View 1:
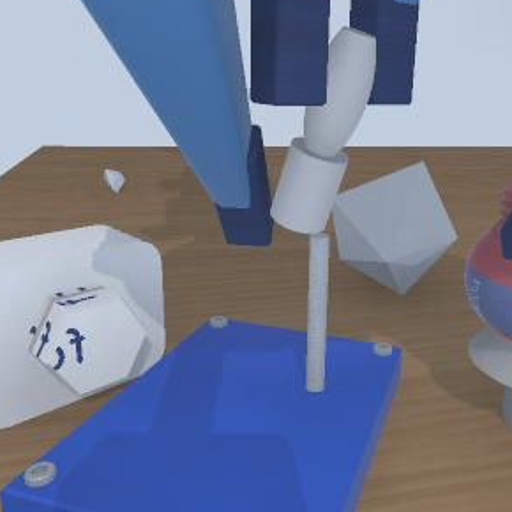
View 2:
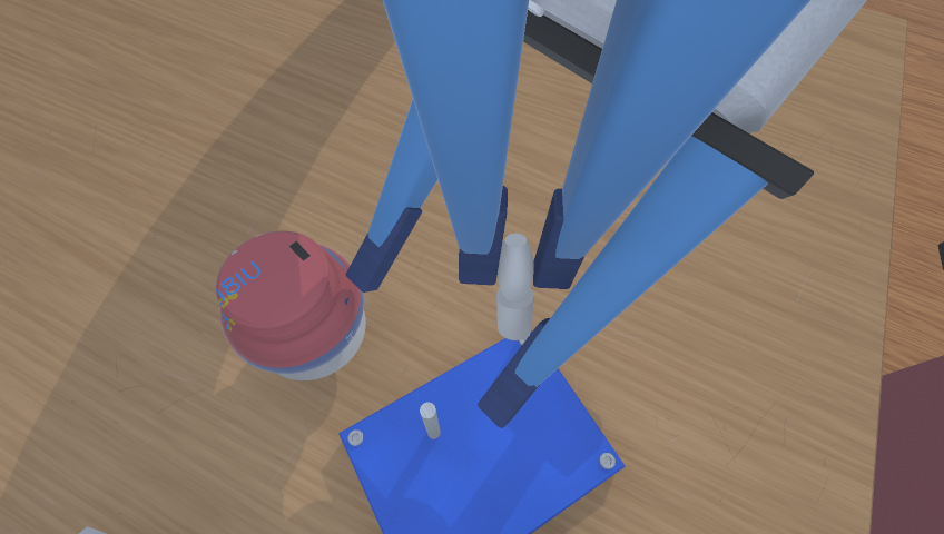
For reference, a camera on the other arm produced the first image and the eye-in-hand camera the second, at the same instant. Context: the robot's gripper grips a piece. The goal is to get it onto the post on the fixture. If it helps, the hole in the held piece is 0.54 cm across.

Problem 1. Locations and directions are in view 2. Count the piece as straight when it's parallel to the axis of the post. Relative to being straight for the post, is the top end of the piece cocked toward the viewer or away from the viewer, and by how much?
Away from the viewer, 18°
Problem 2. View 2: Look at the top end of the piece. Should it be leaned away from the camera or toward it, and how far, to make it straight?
Toward the camera, 18 degrees
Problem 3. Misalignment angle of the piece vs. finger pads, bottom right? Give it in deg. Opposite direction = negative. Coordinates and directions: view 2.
+5
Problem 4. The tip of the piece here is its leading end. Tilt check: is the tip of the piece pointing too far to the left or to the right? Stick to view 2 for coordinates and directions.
right
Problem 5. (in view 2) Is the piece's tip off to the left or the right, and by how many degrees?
The right, 6°
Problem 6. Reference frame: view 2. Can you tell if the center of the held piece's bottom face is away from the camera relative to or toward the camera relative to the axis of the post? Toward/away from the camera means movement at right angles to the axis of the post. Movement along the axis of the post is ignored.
away
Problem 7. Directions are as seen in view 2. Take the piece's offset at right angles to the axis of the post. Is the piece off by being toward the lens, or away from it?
Away from the lens, 25.9 mm.
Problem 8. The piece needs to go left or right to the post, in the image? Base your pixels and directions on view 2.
Left
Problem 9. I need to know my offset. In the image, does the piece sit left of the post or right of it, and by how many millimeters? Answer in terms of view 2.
Right of it, 25.6 mm
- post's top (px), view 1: (319, 235)
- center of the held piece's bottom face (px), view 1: (297, 219)
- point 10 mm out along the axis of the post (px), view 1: (321, 198)
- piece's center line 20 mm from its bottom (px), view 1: (328, 124)
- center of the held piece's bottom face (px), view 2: (514, 327)
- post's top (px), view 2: (427, 410)
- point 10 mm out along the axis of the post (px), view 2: (425, 403)
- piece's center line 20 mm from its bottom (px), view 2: (515, 283)
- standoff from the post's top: 13.5 mm
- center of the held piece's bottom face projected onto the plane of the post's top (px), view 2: (510, 341)
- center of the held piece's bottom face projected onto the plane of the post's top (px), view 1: (295, 284)
